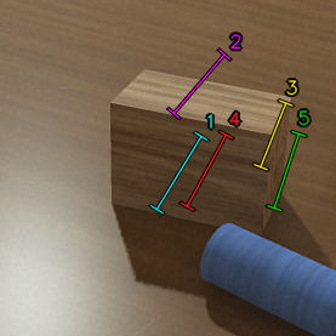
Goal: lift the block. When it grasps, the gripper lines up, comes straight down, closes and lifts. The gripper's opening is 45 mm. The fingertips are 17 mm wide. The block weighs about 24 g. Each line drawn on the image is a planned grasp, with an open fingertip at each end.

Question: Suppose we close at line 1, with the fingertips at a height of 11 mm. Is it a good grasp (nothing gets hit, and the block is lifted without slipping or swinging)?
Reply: Yes.
